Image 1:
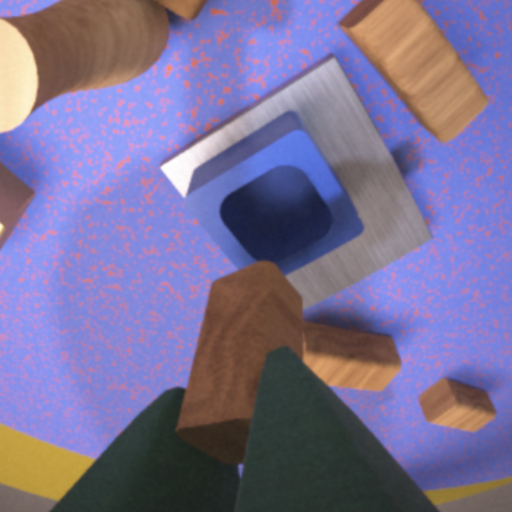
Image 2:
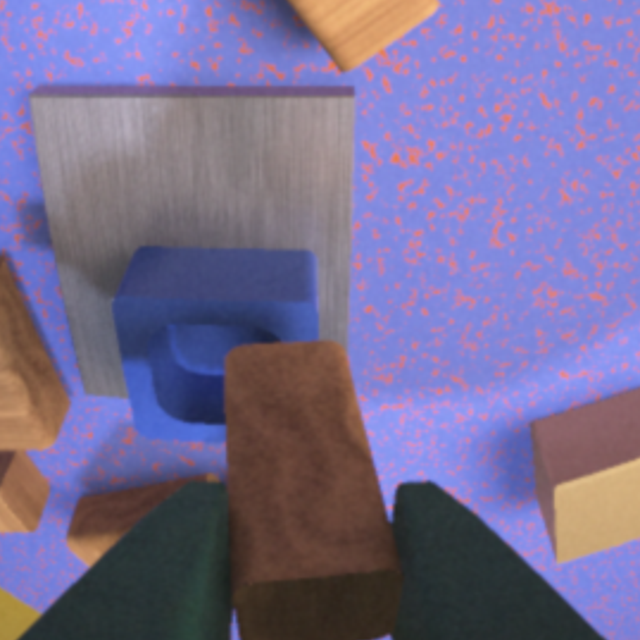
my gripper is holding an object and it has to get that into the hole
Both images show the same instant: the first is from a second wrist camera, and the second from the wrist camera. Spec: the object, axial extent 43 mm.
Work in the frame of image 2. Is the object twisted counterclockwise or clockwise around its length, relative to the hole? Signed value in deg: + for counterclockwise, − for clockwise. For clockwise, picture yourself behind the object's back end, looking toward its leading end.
0.0

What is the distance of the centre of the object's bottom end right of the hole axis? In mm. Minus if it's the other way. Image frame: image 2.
12

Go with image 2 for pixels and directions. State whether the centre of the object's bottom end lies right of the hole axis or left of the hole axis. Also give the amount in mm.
12 mm right

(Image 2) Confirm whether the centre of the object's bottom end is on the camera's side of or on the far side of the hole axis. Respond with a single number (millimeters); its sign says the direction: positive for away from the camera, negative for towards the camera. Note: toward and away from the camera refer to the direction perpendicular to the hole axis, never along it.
-12

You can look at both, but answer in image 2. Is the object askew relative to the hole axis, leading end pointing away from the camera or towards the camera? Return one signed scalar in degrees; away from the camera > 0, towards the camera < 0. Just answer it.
1.2

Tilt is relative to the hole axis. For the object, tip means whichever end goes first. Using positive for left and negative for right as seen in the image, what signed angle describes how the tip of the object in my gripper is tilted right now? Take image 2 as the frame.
6.5°

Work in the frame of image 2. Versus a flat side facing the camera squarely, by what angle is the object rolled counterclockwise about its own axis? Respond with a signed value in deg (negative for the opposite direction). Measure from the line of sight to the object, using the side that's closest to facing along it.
-4.2

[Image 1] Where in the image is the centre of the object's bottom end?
[257, 294]

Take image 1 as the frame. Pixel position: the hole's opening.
[276, 217]

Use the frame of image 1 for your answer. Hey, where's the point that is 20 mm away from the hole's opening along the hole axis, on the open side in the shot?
[282, 262]

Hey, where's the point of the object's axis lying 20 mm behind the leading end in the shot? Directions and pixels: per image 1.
[250, 355]

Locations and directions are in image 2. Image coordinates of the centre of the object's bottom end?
[286, 387]

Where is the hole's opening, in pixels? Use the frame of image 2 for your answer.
[219, 378]

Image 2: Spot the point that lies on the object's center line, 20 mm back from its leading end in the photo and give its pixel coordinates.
[299, 479]

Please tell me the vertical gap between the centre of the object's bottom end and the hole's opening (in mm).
13

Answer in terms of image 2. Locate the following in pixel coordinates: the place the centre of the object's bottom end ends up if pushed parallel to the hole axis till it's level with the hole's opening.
[288, 338]

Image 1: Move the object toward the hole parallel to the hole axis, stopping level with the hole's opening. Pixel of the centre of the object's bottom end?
[256, 264]
